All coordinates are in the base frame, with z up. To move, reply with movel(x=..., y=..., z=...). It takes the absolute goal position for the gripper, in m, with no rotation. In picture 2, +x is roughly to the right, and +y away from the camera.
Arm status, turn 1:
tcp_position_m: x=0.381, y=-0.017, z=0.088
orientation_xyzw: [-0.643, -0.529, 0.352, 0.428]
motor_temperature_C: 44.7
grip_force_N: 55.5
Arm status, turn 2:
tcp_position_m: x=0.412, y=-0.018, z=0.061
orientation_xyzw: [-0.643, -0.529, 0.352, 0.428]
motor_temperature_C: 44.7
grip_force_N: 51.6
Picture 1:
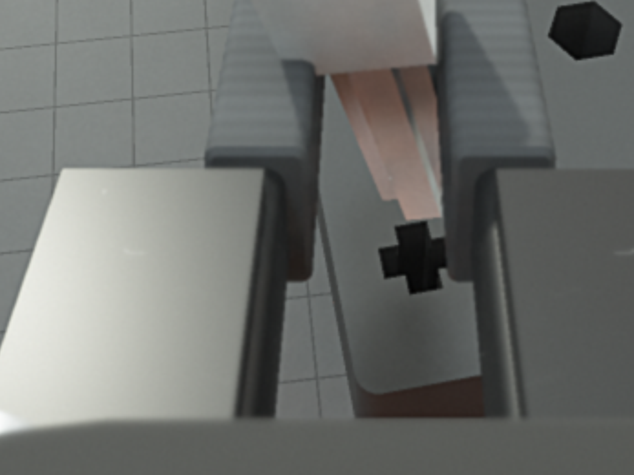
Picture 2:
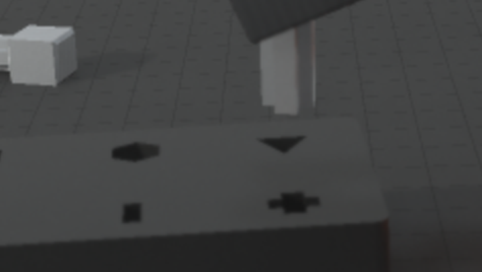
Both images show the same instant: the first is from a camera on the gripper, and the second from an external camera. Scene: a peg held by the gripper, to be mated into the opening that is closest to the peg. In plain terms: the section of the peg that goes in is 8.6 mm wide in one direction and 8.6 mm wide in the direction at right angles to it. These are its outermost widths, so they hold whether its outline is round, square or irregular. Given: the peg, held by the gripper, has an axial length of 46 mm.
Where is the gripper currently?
x=0.412, y=-0.018, z=0.061
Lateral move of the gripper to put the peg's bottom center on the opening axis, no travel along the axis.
movel(x=0.412, y=-0.018, z=0.061)
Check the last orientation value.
[-0.643, -0.529, 0.352, 0.428]
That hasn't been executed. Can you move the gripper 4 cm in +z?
movel(x=0.412, y=-0.018, z=0.101)
